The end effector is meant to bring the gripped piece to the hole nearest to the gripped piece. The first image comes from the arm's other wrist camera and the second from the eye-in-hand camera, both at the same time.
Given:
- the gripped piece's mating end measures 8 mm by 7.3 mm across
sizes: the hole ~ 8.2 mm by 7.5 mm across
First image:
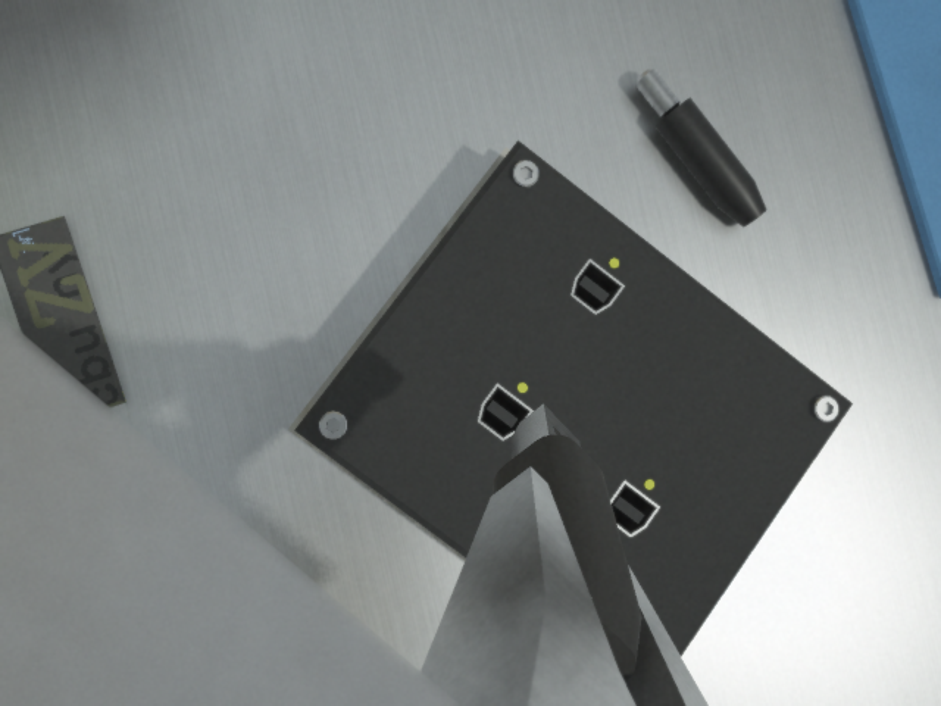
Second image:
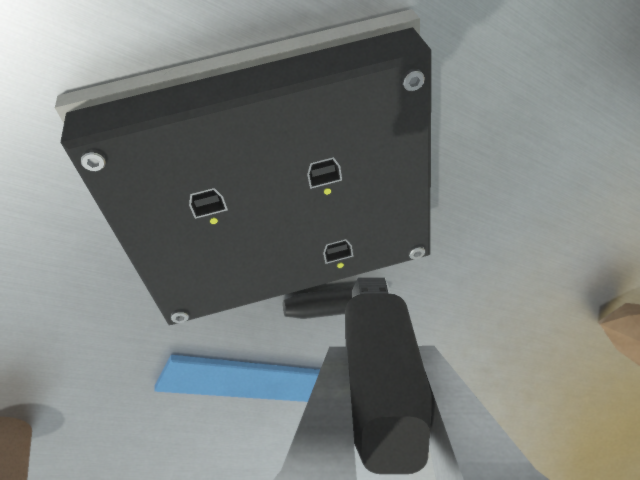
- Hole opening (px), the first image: (502, 414)
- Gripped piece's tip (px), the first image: (542, 437)
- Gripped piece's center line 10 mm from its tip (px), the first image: (547, 472)
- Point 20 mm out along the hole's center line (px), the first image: (520, 416)
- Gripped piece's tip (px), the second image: (371, 292)
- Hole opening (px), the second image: (324, 172)
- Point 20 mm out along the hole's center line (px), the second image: (342, 221)
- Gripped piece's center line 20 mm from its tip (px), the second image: (379, 345)
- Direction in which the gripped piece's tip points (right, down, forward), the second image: [0.01, -0.38, 0.93]
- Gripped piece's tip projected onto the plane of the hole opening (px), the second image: (322, 164)
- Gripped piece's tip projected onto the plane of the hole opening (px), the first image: (495, 425)
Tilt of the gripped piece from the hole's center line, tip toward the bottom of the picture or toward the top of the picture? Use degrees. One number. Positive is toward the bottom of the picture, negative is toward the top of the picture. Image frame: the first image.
-25
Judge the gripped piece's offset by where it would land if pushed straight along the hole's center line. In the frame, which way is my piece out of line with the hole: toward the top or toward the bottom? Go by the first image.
bottom
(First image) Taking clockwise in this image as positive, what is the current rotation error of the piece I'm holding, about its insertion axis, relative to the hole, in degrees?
+10°
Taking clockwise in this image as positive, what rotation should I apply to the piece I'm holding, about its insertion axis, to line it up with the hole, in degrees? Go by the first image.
-10°
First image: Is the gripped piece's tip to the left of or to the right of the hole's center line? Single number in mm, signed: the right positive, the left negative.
-1.5
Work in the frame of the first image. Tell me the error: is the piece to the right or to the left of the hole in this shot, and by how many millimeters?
To the left, 1.5 millimeters
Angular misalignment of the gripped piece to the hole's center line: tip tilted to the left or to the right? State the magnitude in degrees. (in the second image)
Right, 6 degrees
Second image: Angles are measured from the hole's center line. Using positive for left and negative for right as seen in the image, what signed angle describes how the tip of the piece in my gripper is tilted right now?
-6°
